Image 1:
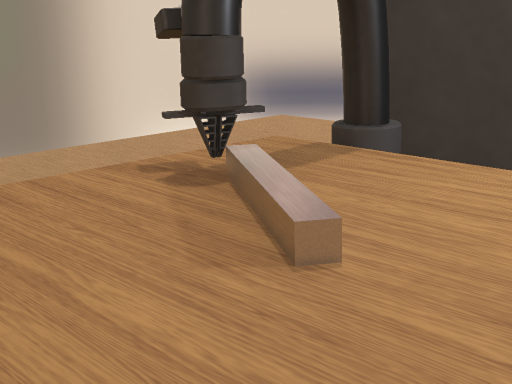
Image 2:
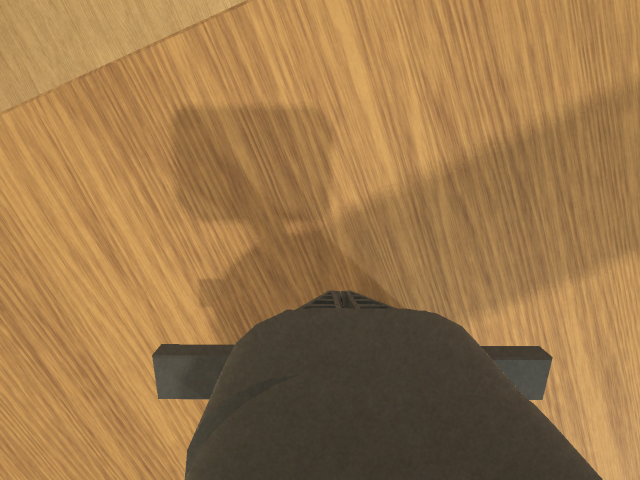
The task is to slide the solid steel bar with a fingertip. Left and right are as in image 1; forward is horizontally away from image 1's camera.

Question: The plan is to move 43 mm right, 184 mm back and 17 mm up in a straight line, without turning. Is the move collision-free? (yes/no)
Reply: no
